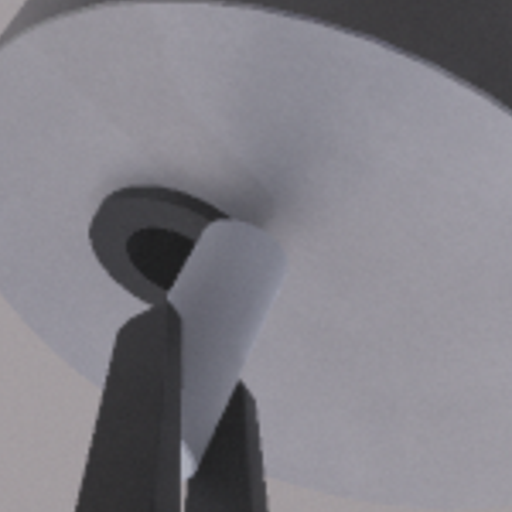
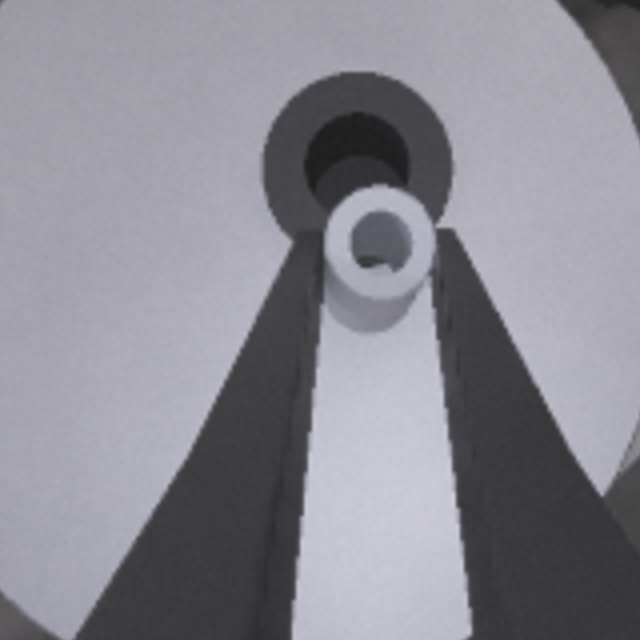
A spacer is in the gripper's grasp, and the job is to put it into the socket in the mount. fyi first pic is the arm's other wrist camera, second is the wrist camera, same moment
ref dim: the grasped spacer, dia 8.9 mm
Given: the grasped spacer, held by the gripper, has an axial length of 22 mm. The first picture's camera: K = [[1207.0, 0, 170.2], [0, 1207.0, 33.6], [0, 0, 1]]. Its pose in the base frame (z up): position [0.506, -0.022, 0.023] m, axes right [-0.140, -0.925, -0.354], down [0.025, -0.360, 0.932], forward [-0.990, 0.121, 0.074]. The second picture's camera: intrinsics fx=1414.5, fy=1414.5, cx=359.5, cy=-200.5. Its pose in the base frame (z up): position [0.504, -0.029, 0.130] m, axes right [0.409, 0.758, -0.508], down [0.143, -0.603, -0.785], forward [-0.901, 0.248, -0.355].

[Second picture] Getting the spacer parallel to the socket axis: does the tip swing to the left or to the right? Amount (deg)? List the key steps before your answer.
Tip at [368, 283]
20 mm back along its center line: [379, 247]
If it were straight, that would be at [366, 251]
The difference has a component of 13.6 px to the right
At about 12.47 px/mm, that's 13.6 / 12.47 = 1.1 mm
Its back end leans asin(1.1 / 20) = 3° that way, so its tip points to the left
So: right, 3°
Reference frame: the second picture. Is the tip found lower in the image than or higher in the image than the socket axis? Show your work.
Tip at [368, 283], socket at [357, 165]
Gap along the axis ≈ 1.9 mm
Pushed straight in, it lands at [368, 286]
Its miss has a component of 120.7 px toward the bottom of the picture
Scale that way ≈ 10.75 px/mm
Offset = 120.7 / 10.75 = 11.2 mm
So: lower
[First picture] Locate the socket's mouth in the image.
[172, 262]
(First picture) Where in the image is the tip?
[244, 253]
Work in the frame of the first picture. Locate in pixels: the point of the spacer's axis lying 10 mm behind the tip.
[203, 334]
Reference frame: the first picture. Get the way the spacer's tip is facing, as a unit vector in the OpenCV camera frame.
[0.41, -0.60, 0.69]
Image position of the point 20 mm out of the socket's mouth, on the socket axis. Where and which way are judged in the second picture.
[353, 117]
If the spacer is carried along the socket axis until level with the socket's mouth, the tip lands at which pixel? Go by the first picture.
[251, 238]
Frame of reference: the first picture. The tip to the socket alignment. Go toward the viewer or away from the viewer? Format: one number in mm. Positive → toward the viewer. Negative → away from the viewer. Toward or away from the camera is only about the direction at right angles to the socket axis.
-9.5
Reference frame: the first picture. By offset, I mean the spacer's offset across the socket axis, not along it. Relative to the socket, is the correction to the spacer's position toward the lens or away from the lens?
Away from the lens
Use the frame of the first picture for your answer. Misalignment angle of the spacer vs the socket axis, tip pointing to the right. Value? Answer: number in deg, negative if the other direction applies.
3
